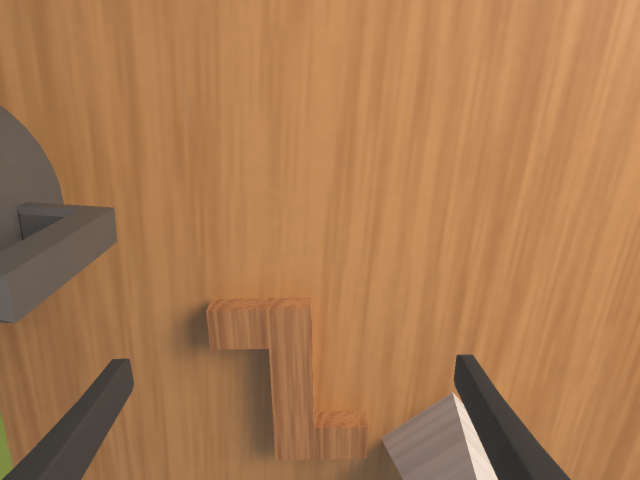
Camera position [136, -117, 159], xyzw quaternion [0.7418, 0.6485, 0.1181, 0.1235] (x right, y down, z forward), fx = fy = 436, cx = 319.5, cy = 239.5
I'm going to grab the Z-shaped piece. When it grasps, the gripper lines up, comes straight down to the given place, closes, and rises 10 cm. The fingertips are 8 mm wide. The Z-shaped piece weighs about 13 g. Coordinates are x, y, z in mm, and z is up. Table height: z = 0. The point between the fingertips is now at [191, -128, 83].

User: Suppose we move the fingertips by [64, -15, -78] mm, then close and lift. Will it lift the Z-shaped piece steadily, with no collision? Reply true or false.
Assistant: true

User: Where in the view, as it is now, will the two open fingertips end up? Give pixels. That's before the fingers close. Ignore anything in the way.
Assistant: [211, 386] and [368, 383]

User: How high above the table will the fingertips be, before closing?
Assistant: 5 mm
